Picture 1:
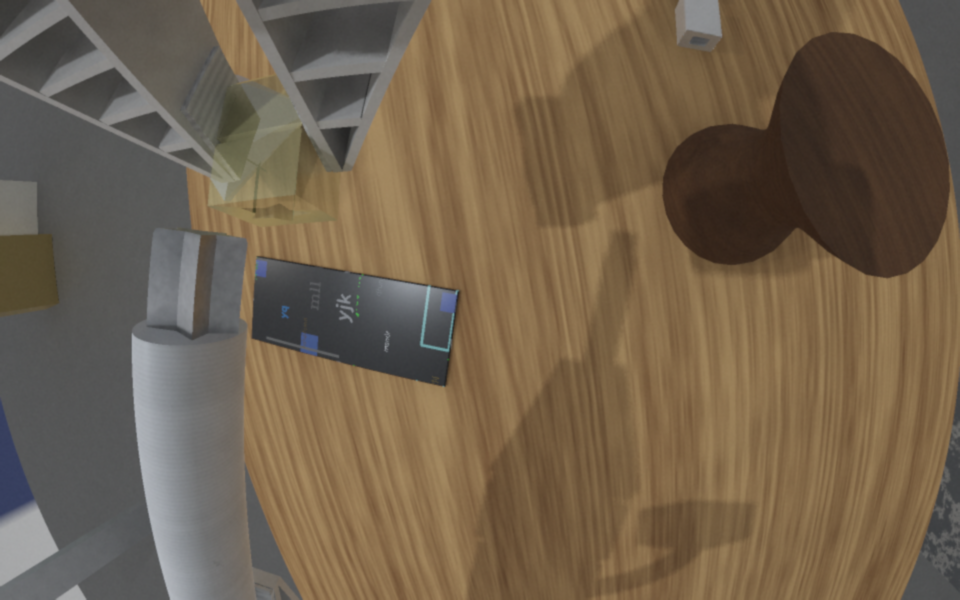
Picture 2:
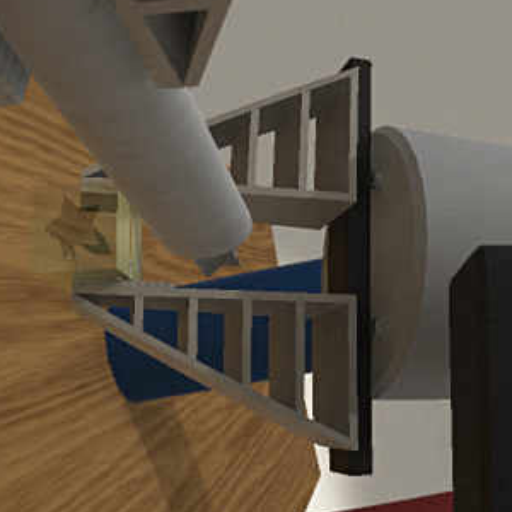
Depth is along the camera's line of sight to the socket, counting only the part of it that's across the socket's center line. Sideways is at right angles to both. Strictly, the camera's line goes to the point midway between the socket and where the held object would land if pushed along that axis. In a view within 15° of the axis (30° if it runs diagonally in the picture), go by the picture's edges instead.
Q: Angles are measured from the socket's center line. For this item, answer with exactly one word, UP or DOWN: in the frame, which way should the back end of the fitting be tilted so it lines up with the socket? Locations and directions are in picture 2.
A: DOWN
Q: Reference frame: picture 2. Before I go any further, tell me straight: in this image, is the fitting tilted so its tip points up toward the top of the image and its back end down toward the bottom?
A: No
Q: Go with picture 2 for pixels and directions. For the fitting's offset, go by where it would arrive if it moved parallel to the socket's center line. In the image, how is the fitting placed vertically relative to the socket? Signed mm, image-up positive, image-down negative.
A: -6.4 mm
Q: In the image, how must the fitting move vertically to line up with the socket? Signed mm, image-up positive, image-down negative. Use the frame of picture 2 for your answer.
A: +6.4 mm
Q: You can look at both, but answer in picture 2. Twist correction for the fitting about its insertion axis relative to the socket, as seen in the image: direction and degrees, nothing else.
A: counterclockwise 4°
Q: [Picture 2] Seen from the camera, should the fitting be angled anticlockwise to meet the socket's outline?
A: Yes
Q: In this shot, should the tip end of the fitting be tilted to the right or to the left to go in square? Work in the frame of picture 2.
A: It should be tilted to the left.
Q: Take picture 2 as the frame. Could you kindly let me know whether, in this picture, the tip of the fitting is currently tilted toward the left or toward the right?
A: The tip is tilted toward the right.
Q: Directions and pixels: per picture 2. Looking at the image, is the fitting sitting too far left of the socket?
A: No
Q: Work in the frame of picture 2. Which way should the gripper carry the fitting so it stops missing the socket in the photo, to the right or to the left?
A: It should carry it to the left.
